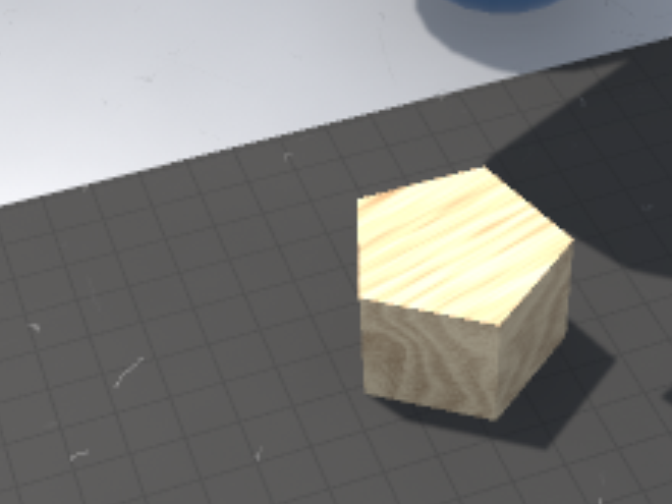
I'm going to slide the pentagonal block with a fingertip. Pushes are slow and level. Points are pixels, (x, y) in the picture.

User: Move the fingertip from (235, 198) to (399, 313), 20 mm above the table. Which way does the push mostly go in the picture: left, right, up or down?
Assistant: right

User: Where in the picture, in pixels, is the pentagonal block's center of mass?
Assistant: (454, 293)

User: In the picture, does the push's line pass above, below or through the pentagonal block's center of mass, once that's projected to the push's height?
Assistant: Below it

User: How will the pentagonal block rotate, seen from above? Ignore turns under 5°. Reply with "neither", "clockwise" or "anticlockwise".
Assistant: anticlockwise
